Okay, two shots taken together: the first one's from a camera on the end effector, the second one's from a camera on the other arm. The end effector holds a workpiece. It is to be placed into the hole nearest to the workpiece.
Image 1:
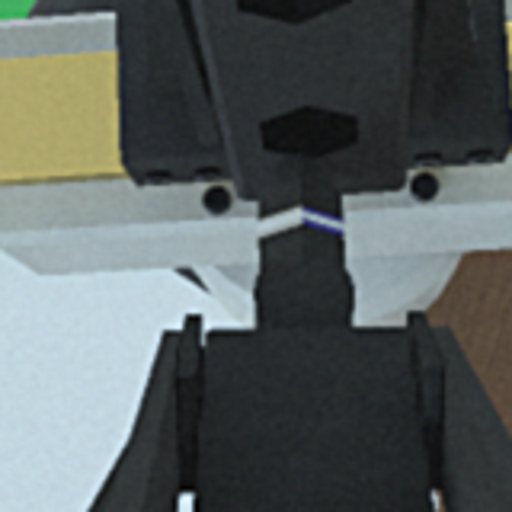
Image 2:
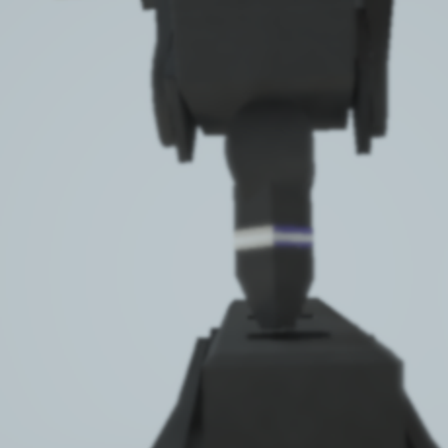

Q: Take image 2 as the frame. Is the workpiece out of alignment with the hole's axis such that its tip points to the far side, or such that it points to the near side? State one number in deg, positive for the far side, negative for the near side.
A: -7.8
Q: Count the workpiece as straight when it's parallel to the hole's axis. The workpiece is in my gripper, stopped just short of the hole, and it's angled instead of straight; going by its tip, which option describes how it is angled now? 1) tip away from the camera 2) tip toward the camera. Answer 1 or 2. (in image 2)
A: 2
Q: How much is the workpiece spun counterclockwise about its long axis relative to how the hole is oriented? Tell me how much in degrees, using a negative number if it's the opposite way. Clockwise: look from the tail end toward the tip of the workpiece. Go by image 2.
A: -4.5
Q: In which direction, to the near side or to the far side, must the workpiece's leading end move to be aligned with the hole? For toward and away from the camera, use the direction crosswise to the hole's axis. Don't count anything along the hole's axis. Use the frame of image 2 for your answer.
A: far side
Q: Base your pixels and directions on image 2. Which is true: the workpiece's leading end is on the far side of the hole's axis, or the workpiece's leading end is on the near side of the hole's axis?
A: near side
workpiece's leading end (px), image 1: (298, 165)
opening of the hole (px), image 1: (309, 133)
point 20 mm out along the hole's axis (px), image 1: (316, 281)
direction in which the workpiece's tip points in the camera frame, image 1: [0.00, -0.85, 0.53]
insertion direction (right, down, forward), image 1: [-0.02, -0.91, 0.41]
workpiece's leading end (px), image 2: (277, 328)
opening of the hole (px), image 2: (289, 335)
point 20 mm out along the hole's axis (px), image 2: (286, 192)
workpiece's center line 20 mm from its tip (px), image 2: (273, 181)
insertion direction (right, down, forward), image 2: [0.02, 1.00, 0.03]
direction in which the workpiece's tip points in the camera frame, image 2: [0.03, 0.99, -0.11]
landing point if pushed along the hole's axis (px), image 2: (277, 340)
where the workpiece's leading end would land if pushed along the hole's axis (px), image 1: (297, 154)
